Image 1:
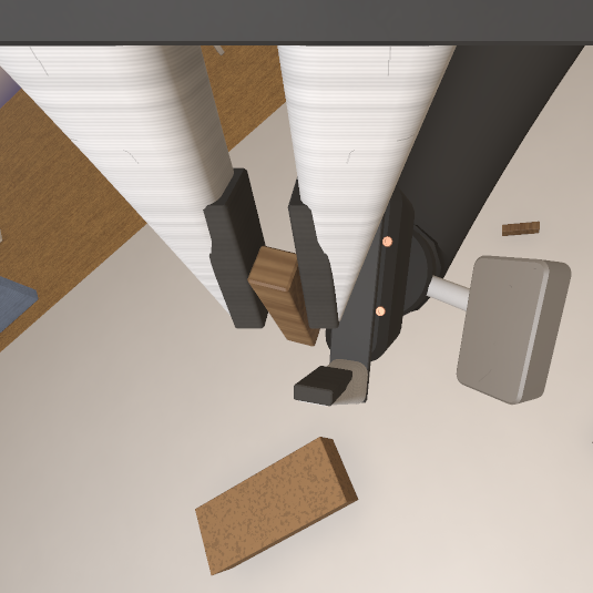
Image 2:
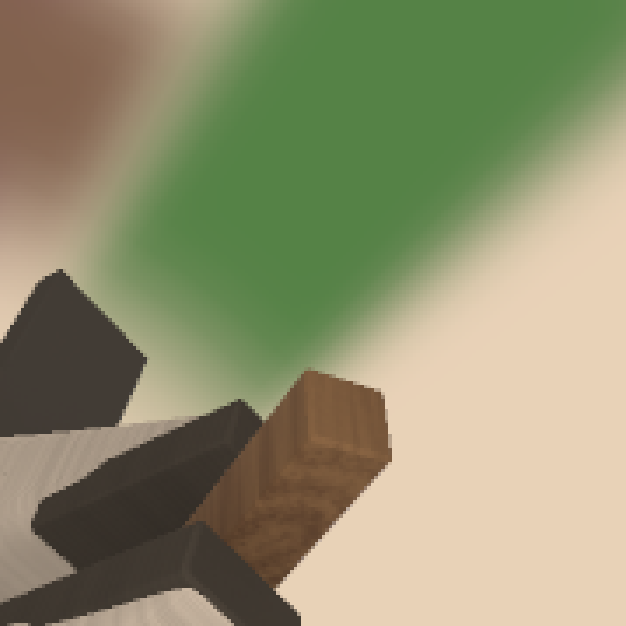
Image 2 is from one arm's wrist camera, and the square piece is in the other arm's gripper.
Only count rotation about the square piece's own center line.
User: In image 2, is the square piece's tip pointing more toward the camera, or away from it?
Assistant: toward
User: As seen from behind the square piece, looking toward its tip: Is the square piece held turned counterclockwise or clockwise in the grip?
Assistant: clockwise
